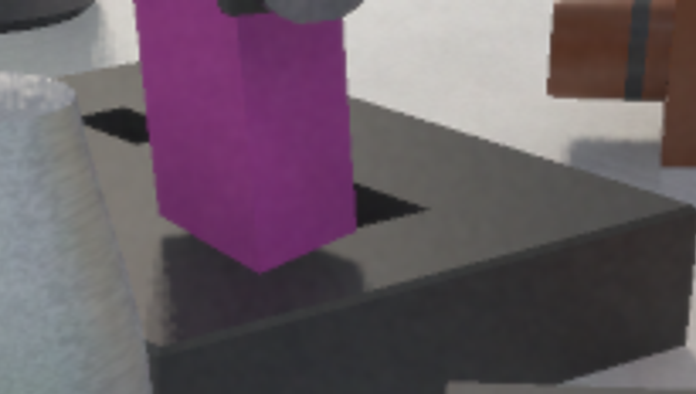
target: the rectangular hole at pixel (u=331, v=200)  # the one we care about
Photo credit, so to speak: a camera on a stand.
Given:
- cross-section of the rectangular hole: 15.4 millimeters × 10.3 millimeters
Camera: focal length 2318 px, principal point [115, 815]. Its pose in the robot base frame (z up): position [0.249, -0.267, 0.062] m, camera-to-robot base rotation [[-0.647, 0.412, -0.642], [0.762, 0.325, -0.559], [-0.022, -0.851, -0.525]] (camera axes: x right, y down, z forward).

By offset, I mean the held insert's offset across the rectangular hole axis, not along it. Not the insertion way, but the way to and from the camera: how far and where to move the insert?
12 mm farther from the camera
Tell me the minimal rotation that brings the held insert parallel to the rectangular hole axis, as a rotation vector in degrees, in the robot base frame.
[1, -11, 0]
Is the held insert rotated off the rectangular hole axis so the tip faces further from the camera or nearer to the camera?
Further
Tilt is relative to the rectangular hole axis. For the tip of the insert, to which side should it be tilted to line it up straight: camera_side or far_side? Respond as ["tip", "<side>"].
["tip", "camera_side"]
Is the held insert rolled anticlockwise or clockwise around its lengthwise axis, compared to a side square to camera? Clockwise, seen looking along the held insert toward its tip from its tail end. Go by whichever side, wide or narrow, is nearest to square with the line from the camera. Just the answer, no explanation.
Anticlockwise
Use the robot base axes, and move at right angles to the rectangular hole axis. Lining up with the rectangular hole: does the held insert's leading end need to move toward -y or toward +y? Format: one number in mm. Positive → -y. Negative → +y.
2
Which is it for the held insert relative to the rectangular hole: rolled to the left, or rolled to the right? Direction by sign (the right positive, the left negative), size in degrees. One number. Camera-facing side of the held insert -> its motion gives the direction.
-2
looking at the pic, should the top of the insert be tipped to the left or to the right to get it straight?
right
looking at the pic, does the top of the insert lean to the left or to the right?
left
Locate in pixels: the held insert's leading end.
[255, 223]
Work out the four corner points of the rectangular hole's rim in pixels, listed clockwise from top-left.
[234, 191], [322, 170], [431, 209], [341, 232]
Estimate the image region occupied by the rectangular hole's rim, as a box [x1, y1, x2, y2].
[234, 170, 431, 232]
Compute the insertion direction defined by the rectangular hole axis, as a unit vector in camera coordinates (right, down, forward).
[0.02, 0.85, 0.52]
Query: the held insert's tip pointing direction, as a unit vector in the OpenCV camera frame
[0.12, 0.75, 0.65]
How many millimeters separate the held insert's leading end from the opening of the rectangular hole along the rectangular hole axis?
2 mm
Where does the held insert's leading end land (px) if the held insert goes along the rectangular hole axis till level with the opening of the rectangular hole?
[255, 241]
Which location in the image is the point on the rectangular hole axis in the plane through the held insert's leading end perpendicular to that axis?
[331, 182]
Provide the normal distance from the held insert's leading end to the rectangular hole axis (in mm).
13 mm
